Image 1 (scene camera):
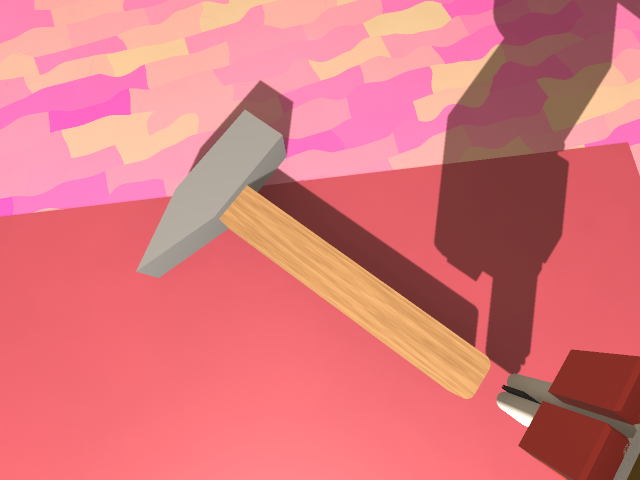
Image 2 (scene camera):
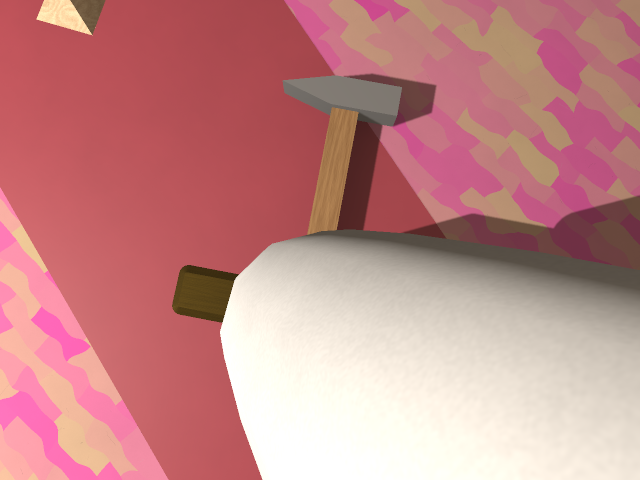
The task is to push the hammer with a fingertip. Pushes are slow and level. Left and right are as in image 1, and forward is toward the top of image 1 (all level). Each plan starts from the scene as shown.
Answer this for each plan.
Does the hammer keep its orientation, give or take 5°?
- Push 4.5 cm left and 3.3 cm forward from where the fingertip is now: Yes.
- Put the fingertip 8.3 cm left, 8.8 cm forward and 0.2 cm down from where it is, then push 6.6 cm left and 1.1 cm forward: No.
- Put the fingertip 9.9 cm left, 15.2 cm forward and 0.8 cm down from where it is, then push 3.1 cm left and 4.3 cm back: Yes.
